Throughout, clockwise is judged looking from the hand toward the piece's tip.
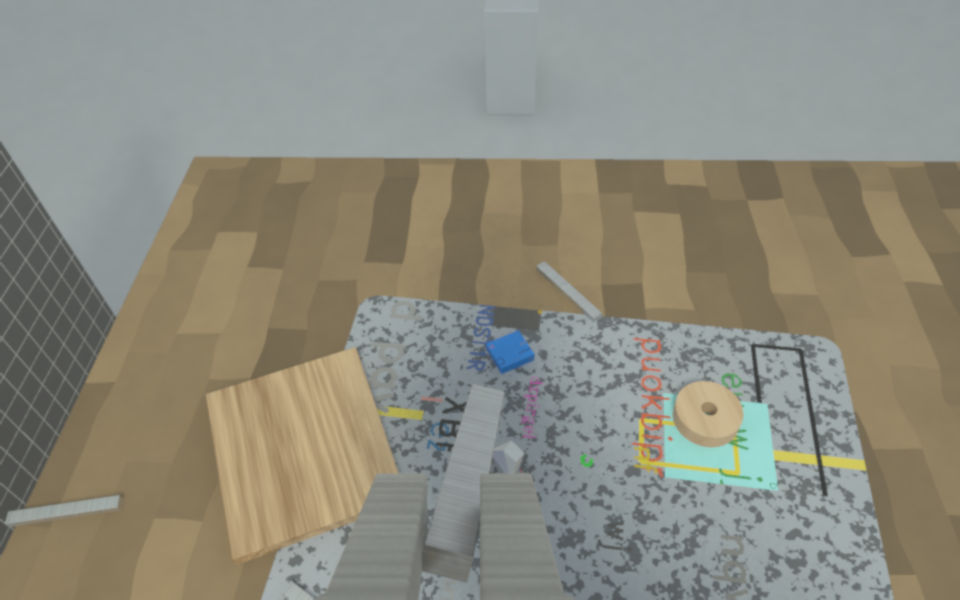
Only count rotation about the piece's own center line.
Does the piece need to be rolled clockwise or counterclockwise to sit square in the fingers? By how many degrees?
12 degrees counterclockwise
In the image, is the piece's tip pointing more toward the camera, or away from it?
Away
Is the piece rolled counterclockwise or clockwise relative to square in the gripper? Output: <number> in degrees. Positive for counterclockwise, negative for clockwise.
-12
